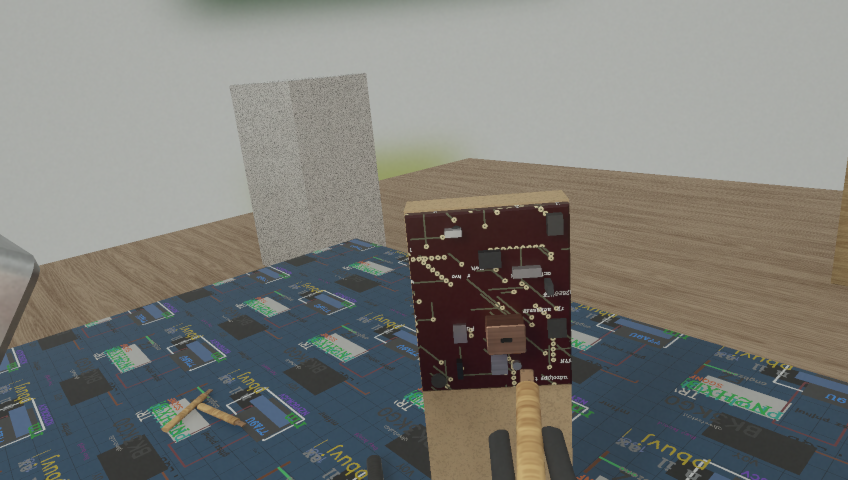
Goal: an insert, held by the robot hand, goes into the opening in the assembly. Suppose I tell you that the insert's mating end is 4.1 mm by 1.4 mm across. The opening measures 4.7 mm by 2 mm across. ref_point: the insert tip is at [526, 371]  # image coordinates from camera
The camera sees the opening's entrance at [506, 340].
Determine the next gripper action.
Swing the insert's tail end 6° right, pivoting on its tip. Move the insert 4.8 mm left and 10.2 mm farther from the camera. Then slide it straight in.

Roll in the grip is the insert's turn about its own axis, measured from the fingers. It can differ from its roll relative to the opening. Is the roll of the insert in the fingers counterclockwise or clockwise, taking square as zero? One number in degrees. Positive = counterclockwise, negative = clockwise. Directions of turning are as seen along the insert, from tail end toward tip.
-3
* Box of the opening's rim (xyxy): [500, 337, 512, 342]
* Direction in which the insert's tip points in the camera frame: [0.15, -0.31, 0.94]
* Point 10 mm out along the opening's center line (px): [508, 352]
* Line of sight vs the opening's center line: 28°
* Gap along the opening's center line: 41.4 mm
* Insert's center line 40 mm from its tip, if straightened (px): [546, 455]
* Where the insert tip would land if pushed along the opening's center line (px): [513, 314]
